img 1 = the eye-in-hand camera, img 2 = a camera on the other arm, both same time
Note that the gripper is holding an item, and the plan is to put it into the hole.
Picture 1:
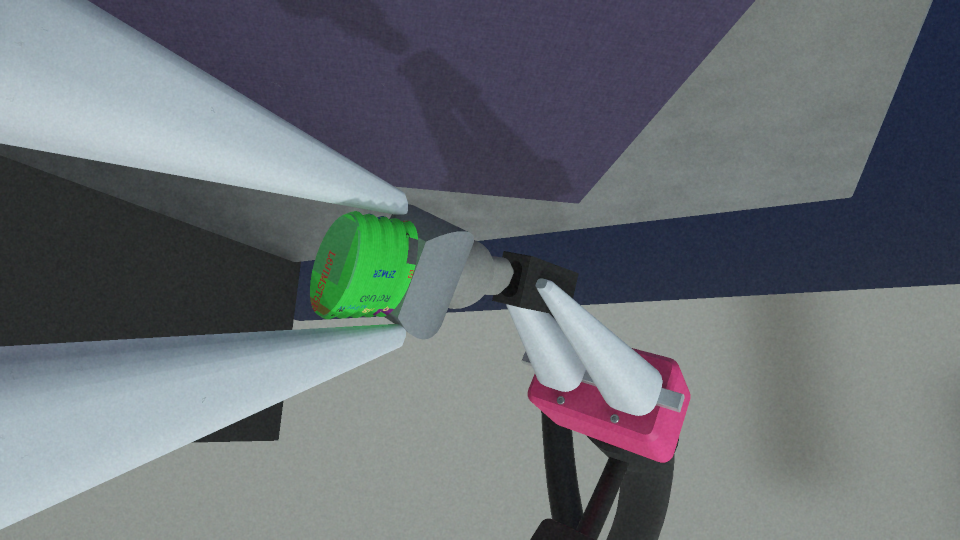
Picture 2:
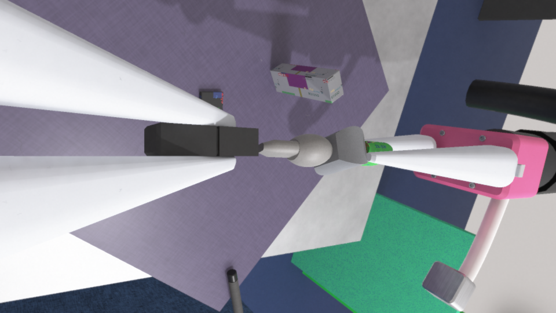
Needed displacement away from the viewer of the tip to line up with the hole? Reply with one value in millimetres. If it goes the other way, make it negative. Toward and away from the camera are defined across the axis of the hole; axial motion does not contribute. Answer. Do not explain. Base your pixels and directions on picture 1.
2.4

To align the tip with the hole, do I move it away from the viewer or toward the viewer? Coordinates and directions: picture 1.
away

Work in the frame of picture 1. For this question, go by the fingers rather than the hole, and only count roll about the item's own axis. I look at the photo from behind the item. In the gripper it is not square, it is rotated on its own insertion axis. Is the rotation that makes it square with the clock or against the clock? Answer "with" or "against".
against

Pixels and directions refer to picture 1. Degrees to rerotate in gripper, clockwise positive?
-24.5°

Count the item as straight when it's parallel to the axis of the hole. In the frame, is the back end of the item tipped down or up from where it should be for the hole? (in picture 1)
down

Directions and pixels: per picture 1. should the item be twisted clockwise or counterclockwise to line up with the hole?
counterclockwise

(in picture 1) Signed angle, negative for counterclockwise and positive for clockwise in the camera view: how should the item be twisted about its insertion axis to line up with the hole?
-13.5°

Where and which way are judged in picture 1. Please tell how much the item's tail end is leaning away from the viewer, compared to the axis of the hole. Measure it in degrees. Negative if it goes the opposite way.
-2.4

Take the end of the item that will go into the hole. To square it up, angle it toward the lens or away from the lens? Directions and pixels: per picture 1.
Toward the lens

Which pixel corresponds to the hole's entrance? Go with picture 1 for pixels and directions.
[511, 278]

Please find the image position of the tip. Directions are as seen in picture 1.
[506, 276]

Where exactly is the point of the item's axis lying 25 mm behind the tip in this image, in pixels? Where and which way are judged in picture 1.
[472, 274]

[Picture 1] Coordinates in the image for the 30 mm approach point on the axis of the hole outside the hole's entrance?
[470, 267]

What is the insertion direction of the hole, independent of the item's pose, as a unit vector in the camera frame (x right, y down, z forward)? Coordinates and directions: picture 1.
[0.54, 0.15, 0.83]

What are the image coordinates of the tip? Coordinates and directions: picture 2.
[260, 147]

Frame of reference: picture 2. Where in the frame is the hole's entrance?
[247, 143]

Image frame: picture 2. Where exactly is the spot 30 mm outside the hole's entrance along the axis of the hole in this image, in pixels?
[291, 144]

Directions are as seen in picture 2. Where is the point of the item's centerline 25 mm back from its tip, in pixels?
[298, 149]

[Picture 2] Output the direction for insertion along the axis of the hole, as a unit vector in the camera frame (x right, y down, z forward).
[-0.80, 0.00, -0.60]

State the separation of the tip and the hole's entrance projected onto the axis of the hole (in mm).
7.9

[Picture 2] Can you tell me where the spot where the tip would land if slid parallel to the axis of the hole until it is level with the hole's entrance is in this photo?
[247, 147]

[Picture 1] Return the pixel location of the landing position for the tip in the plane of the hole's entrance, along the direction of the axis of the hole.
[516, 279]

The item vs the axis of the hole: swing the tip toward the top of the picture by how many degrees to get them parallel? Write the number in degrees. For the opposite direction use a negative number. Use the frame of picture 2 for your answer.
-1.8

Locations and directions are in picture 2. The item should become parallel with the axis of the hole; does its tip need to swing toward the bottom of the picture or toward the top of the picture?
down
